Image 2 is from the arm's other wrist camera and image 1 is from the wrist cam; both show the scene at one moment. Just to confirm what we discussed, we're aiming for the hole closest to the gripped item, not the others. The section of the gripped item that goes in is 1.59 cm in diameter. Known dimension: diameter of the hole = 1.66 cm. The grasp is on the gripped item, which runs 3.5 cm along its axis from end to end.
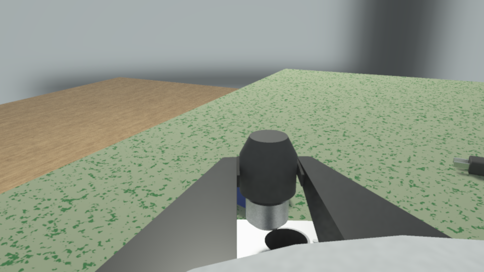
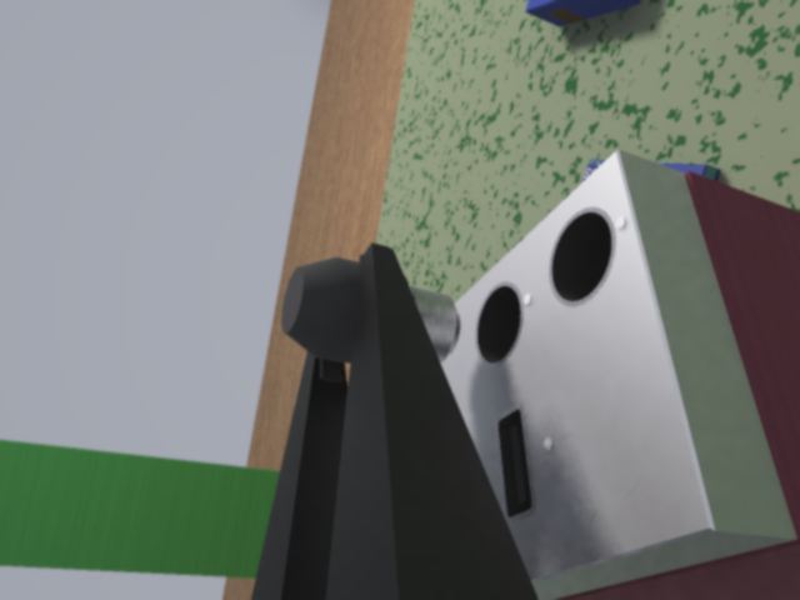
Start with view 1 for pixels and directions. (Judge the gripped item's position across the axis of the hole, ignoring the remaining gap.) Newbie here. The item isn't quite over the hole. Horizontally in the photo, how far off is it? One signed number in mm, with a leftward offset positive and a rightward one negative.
+7.4 mm
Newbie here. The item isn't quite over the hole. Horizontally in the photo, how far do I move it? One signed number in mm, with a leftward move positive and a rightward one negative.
-7.4 mm
